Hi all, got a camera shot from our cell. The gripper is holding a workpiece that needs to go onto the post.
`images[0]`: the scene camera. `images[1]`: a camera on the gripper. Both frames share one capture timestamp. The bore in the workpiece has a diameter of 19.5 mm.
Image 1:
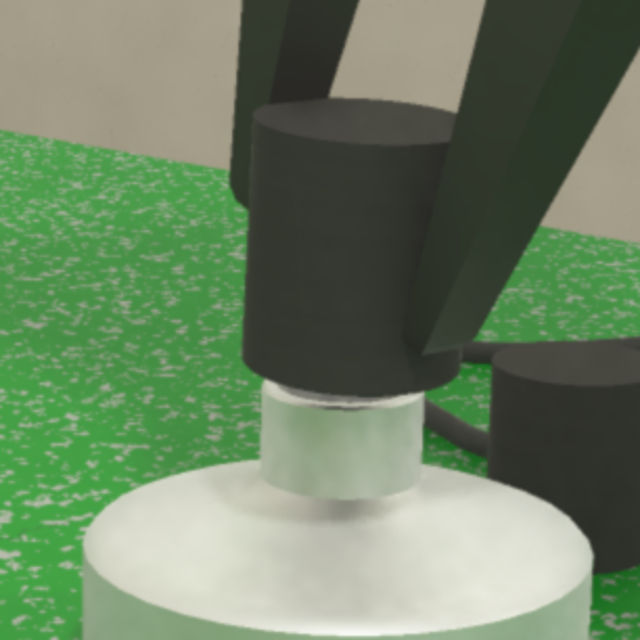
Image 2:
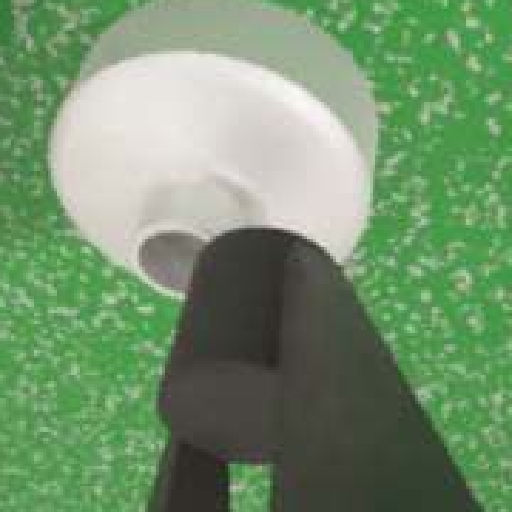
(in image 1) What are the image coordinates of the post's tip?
(343, 384)
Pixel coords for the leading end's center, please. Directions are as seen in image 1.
(350, 363)
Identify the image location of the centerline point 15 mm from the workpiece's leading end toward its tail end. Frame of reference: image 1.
(359, 224)
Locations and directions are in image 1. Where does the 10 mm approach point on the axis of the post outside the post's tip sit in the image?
(345, 297)
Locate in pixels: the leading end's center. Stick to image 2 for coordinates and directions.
(268, 281)
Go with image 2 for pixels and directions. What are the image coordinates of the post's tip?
(182, 263)
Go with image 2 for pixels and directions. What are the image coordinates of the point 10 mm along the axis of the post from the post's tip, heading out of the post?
(167, 309)
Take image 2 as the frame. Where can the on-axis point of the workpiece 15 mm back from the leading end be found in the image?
(253, 355)
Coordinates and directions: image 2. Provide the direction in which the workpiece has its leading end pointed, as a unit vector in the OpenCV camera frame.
[0.21, -0.54, 0.82]
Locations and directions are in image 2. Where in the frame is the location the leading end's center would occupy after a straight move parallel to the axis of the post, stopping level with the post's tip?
(275, 249)
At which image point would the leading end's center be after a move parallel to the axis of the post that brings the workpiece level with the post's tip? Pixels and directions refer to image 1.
(348, 426)
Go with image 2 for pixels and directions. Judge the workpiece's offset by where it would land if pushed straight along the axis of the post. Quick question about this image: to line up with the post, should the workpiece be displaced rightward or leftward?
It should be displaced leftward.
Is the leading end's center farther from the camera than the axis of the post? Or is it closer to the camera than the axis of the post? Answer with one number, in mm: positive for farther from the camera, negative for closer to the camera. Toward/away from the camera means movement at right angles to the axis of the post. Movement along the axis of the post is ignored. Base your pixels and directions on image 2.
-8.9
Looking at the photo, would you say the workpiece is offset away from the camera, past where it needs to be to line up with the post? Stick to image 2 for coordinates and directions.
No
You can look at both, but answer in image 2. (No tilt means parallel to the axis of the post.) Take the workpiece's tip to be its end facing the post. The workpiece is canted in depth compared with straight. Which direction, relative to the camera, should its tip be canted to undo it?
Toward the camera
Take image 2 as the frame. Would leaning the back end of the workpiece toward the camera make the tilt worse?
Yes
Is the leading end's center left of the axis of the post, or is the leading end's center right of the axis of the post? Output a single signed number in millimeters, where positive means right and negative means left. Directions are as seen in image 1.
+0.8
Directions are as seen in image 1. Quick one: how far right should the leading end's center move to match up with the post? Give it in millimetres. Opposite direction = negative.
-0.8
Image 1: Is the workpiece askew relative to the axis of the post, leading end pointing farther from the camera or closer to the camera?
farther
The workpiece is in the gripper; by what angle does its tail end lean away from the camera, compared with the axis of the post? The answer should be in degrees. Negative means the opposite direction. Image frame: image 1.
-1.8
